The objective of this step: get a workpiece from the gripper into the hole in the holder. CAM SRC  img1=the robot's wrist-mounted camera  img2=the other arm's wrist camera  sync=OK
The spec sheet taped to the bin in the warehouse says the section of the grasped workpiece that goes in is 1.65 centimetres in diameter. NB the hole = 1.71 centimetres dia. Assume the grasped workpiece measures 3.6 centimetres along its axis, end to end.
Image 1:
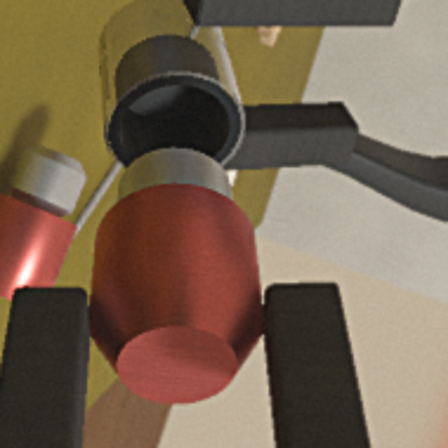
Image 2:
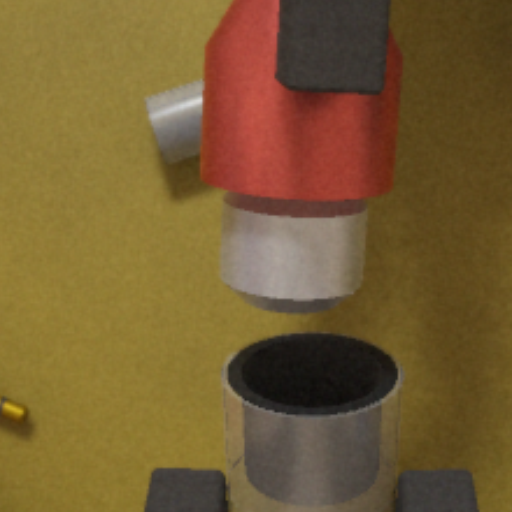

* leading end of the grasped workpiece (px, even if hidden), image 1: (174, 183)
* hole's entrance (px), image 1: (175, 130)
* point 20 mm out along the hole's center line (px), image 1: (190, 220)
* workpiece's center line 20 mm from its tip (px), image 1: (175, 277)
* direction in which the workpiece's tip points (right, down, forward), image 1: [-0.02, -0.53, 0.84]
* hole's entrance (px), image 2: (312, 371)
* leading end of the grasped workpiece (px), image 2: (289, 297)
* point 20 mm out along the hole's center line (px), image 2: (313, 213)
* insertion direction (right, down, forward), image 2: [-0.01, 0.93, 0.37]
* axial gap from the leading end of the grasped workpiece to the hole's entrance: 9.5 mm
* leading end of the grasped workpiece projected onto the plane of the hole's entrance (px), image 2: (290, 368)
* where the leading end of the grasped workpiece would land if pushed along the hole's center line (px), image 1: (167, 143)

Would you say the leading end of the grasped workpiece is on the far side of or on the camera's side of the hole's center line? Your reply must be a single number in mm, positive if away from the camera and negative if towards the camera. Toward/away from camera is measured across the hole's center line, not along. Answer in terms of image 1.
+2.4

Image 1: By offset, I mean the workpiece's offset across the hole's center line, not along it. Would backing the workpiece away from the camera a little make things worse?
Yes

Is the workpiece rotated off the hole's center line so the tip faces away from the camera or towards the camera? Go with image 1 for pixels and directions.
away

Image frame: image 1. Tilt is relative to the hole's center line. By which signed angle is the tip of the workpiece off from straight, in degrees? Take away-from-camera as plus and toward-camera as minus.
+4.8°

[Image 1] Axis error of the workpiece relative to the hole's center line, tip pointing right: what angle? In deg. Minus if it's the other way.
+5.0

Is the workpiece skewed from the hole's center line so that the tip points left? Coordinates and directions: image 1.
no
